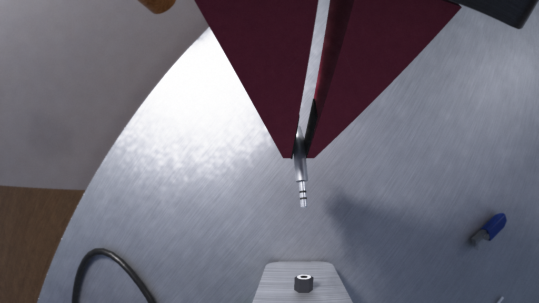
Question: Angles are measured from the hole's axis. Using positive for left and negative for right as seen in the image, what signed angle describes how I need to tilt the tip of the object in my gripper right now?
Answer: 4°
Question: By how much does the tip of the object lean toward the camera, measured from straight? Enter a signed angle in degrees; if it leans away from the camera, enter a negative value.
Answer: 10°
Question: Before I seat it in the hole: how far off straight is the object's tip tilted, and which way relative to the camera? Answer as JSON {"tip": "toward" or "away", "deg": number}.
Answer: {"tip": "toward", "deg": 10}
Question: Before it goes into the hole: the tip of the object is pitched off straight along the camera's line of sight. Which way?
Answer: Toward the lens
